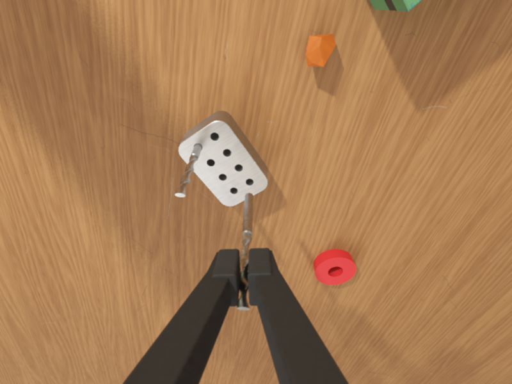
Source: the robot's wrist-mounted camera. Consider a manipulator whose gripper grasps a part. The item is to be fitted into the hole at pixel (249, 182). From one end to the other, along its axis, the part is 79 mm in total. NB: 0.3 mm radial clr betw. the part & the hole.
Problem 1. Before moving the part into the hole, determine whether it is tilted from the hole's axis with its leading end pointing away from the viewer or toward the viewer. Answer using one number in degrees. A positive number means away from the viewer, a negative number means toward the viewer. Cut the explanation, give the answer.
-2.1

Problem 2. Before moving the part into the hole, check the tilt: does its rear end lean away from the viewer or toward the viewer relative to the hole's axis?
away

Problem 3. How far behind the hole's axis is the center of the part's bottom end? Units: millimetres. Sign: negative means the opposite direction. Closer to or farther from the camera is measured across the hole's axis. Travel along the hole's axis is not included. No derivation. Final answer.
-10

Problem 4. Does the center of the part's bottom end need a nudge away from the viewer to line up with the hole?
yes
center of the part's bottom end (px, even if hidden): (249, 195)
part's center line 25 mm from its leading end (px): (247, 222)
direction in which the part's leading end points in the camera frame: [0.01, -0.58, 0.81]
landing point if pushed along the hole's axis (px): (249, 170)
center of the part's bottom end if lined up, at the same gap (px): (249, 208)
